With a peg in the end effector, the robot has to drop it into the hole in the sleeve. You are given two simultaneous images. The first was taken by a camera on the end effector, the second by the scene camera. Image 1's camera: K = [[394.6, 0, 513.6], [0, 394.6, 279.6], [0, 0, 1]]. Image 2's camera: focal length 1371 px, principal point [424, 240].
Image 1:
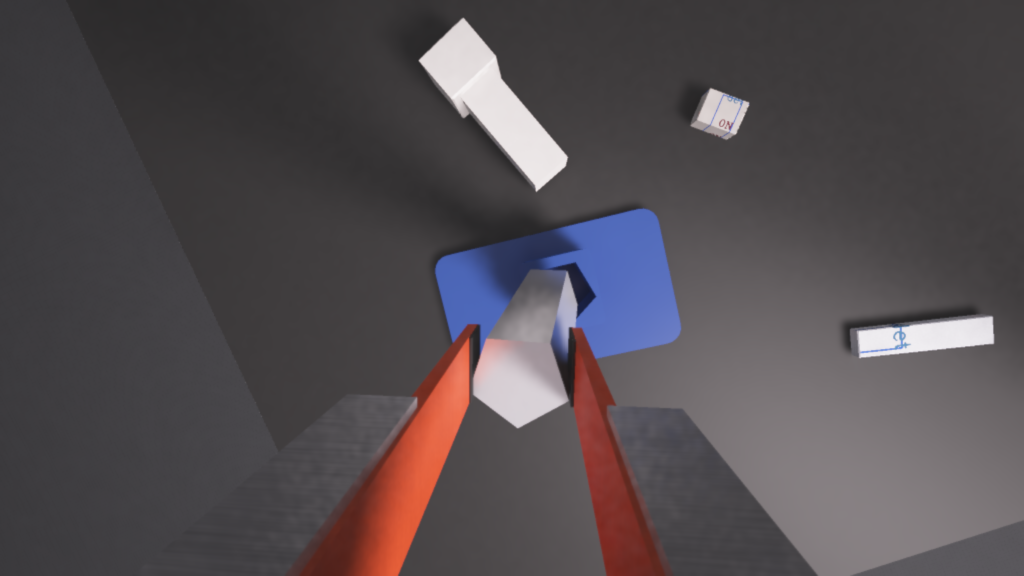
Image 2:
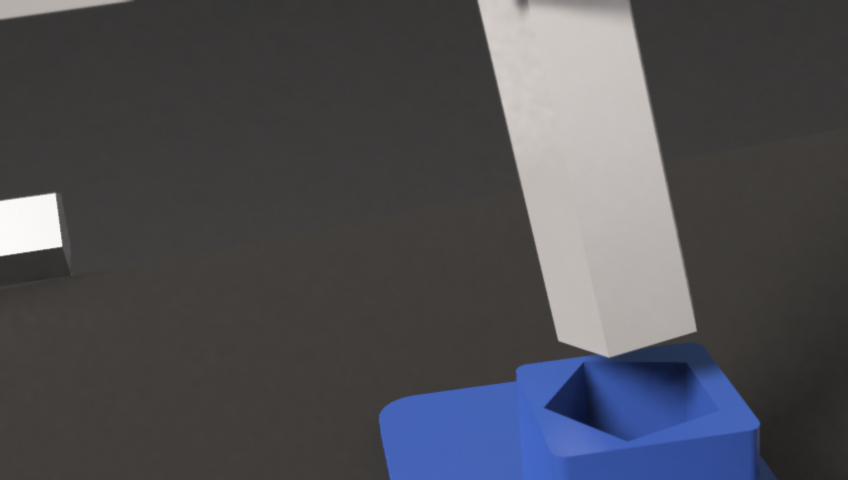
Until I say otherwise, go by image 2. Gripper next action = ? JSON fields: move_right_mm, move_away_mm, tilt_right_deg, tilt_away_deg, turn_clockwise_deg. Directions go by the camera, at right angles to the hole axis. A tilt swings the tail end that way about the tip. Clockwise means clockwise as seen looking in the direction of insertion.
{"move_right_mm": -0.8, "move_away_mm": -8.4, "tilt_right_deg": 10, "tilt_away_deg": -6, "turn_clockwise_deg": -15}
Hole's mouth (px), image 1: [562, 293]
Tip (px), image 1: [548, 294]
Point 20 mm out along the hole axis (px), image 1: [563, 297]
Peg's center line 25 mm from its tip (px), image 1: [543, 308]
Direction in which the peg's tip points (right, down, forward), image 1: [0.18, -0.25, 0.95]
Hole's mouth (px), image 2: [631, 395]
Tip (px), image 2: [633, 327]
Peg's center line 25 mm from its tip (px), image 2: [609, 222]
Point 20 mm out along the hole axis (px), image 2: [629, 314]
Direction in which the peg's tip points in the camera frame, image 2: [0.24, 0.94, 0.24]
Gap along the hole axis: 12.8 mm
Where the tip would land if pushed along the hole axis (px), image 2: [634, 377]
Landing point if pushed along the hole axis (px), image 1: [547, 291]
